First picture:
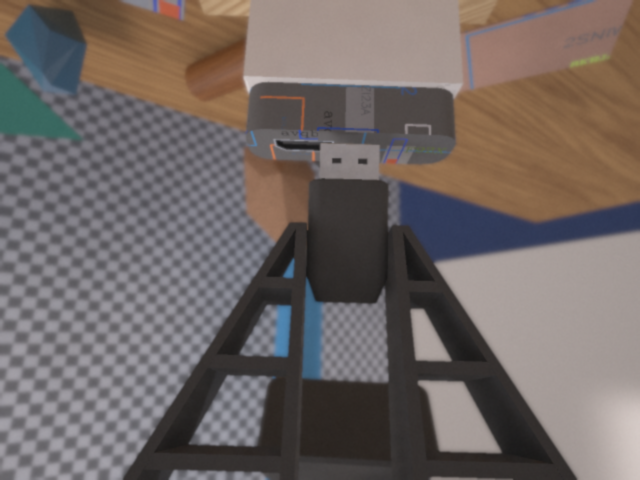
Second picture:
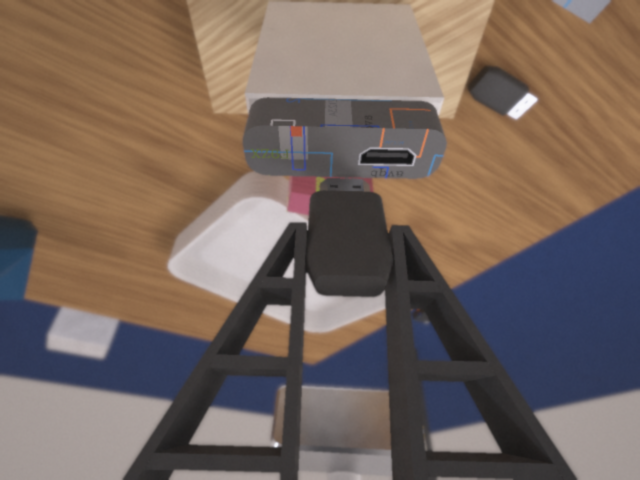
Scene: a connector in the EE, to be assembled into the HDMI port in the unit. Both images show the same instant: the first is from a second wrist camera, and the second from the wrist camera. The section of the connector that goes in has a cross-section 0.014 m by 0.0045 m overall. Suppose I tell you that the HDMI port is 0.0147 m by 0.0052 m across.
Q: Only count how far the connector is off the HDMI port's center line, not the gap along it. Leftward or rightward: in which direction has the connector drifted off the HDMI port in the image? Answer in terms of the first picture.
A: Rightward
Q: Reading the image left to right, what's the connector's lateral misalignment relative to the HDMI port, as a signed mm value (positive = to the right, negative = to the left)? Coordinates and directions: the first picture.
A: +11.4 mm
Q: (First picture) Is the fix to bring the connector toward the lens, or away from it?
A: Away from the lens, 7.3 mm.
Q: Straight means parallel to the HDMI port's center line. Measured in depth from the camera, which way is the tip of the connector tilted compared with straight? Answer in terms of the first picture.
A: Toward the camera
